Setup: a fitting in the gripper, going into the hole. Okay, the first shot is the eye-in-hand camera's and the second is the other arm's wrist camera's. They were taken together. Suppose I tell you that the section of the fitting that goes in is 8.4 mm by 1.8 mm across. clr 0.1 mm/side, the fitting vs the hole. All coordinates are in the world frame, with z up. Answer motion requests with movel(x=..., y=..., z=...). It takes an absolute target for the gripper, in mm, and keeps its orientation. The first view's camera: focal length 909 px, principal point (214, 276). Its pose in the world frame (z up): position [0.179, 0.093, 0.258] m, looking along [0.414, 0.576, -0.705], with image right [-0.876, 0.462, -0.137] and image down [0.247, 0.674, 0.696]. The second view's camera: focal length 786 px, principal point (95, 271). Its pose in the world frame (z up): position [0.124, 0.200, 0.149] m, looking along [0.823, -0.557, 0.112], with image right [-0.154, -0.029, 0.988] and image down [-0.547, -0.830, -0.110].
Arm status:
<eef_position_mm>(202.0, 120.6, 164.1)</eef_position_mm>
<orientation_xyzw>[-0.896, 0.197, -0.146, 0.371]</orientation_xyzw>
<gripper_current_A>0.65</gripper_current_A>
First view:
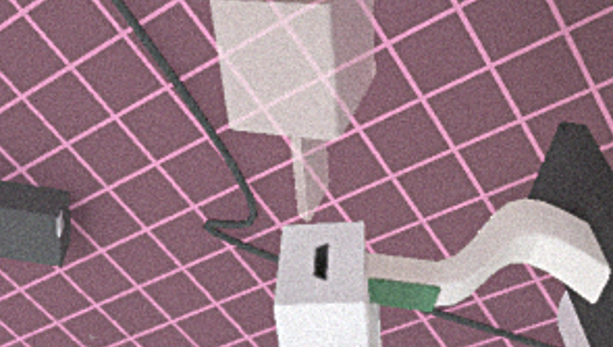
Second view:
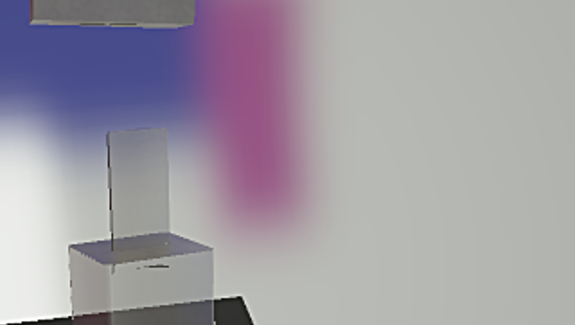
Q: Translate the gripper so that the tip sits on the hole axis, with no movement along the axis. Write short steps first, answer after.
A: Now at (202.0, 120.6, 164.1)
Move by (0.3, 0.3, -3.8)
x: 202.0 + 0.3 = 202.3
y: 120.6 + 0.3 = 120.9
z: 164.1 - 3.8 = 160.3
=> movel(x=202.3, y=120.9, z=160.3)
